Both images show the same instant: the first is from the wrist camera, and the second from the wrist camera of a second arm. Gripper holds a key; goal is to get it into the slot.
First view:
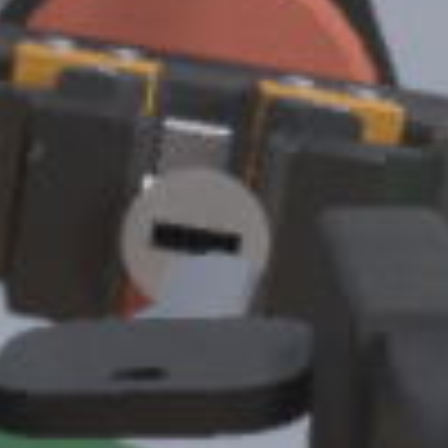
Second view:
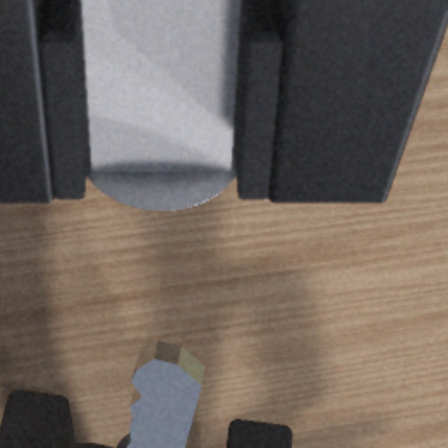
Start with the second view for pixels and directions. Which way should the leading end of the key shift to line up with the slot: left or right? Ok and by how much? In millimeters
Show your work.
Tip at (167, 352), slot at (161, 147)
Gap along the axis ≈ 28.8 mm
Pushed straight in, it lands at (169, 158)
Its miss has a component of 8.0 px right
Scale that way ≈ 11.59 px/mm
Offset = 8.0 / 11.59 = 0.7 mm
So: left, 0.7 mm

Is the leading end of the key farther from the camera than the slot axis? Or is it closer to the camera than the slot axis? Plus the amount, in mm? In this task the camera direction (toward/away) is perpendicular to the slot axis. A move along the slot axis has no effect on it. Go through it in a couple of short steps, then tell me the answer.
Tip at (167, 352), slot at (161, 147)
Gap along the axis ≈ 28.8 mm
Pushed straight in, it lands at (169, 158)
Its miss has a component of 11.0 px closer to the camera
Scale that way ≈ 8.41 px/mm
Offset = 11.0 / 8.41 = 1.3 mm
So: closer, 1.3 mm

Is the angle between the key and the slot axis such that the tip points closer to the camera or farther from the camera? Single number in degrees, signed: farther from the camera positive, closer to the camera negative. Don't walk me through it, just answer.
-5

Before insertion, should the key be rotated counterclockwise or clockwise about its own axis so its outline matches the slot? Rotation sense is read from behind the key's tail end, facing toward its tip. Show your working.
Across its tip, its midline runs from (156, 349) to (179, 355)
Matched to the slot, that would run from (155, 351) to (180, 353)
So it's rolled about 12° counterclockwise
So: clockwise
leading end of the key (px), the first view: (209, 266)
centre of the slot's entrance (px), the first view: (195, 241)
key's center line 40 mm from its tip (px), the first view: (150, 379)
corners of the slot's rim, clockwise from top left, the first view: (153, 220), (242, 234), (237, 262), (148, 247)
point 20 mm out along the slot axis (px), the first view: (198, 267)
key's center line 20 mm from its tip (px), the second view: (149, 439)
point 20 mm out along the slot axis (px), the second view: (161, 289)
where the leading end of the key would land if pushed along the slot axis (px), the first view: (204, 229)

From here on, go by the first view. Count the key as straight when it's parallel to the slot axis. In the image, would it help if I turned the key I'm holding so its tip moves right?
No

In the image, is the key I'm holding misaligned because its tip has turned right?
Yes
